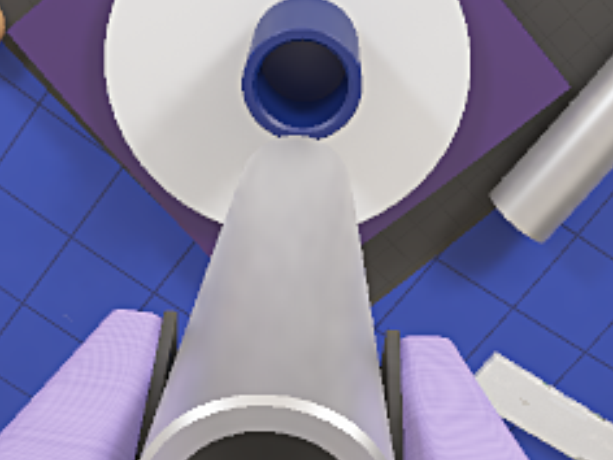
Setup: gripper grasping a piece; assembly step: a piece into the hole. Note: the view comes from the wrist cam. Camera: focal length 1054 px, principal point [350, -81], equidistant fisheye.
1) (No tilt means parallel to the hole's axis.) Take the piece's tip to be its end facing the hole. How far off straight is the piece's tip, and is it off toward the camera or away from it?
11.2°, away from the camera
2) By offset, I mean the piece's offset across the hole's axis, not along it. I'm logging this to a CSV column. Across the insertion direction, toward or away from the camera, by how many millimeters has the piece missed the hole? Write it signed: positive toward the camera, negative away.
-5
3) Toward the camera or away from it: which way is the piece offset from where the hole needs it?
Away
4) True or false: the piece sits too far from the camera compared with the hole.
True
